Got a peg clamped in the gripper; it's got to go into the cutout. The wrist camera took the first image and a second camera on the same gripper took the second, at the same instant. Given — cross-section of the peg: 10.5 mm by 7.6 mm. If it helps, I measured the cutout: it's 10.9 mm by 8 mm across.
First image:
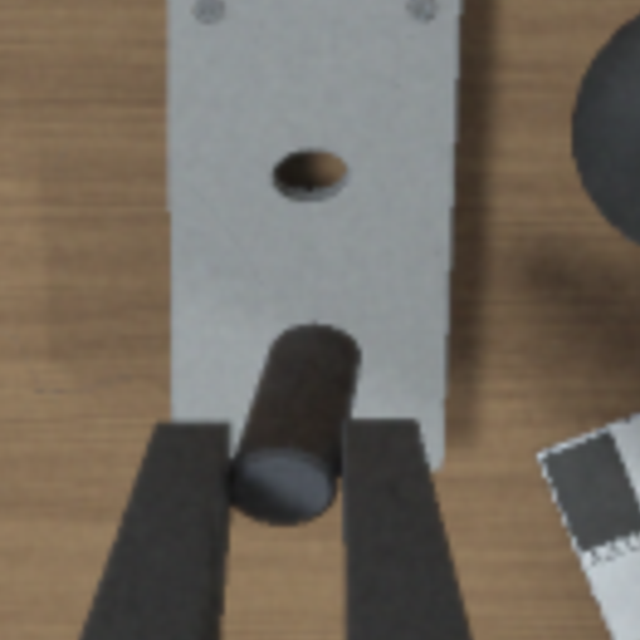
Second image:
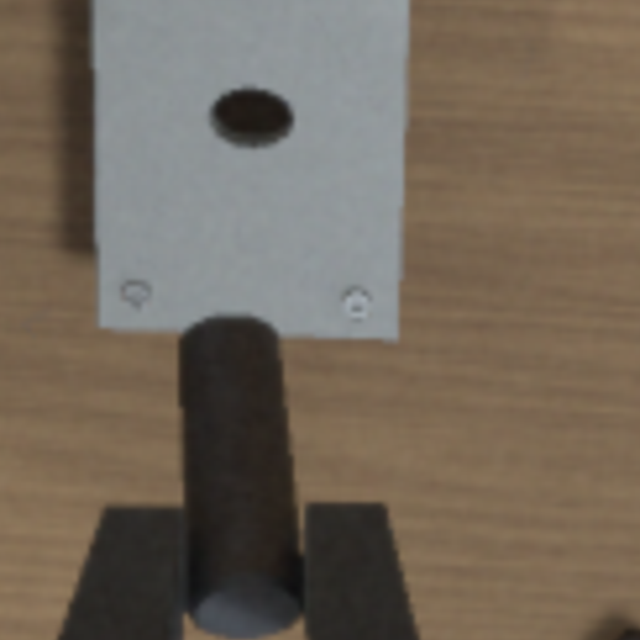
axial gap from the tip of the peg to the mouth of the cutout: 56.4 mm
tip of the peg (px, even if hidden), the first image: (315, 354)
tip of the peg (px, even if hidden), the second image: (228, 340)
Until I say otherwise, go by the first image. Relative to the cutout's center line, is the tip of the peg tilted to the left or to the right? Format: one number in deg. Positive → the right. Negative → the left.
6
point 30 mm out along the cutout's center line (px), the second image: (229, 209)
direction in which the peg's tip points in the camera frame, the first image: [0.06, -0.14, 0.99]
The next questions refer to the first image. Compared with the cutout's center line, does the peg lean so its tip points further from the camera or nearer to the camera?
further
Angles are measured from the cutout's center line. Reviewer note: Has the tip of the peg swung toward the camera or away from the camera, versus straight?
The tip has swung 11° away from the camera.
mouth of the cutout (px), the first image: (311, 177)
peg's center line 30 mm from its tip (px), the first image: (289, 454)
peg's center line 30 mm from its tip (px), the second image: (243, 542)
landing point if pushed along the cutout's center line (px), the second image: (267, 142)
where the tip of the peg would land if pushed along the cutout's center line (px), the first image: (295, 155)
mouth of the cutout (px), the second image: (250, 118)
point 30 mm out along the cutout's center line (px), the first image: (322, 273)
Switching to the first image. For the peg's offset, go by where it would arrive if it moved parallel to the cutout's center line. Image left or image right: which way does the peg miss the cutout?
Image left
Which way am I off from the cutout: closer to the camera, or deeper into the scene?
Closer to the camera.
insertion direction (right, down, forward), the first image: [-0.07, -0.31, 0.95]
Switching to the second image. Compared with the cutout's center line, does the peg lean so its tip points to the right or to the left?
left
